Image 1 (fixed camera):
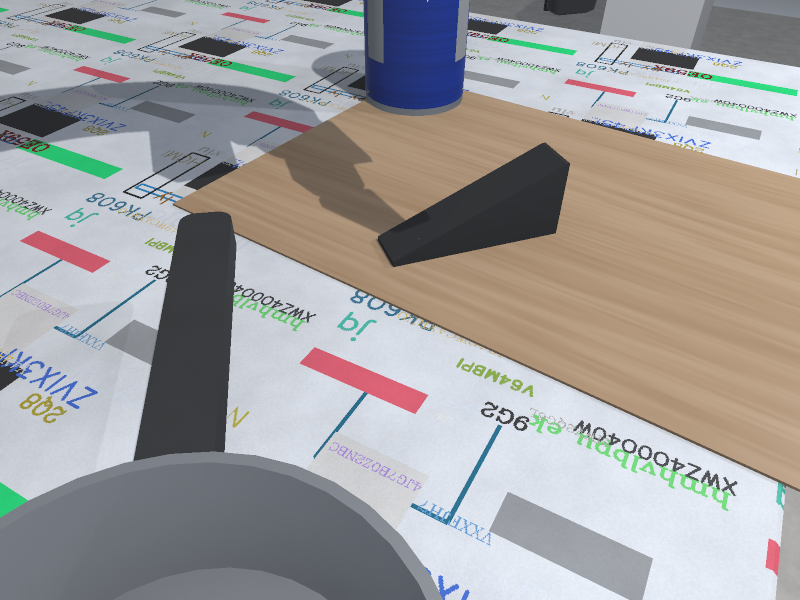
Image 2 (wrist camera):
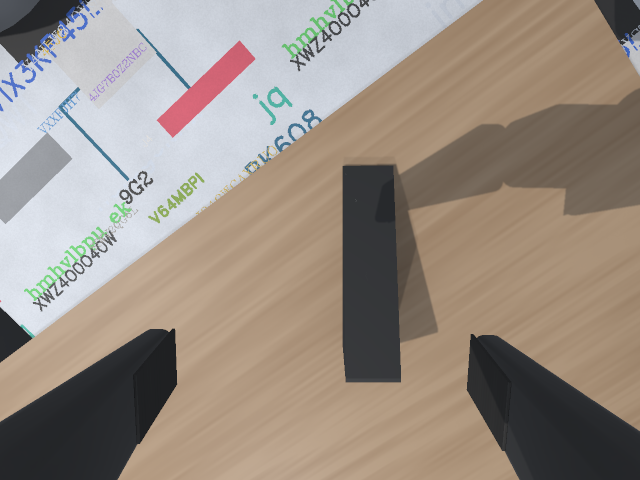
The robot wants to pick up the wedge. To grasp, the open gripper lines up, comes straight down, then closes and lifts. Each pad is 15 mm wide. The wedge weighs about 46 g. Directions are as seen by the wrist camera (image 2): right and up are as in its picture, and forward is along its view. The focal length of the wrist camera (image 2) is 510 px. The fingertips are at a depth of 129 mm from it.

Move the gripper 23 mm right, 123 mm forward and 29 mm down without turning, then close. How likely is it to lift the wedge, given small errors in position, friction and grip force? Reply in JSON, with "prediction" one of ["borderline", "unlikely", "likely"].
{"prediction": "likely"}

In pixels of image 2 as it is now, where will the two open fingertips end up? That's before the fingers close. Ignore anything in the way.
[292, 358] and [441, 360]

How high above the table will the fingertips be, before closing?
14 mm
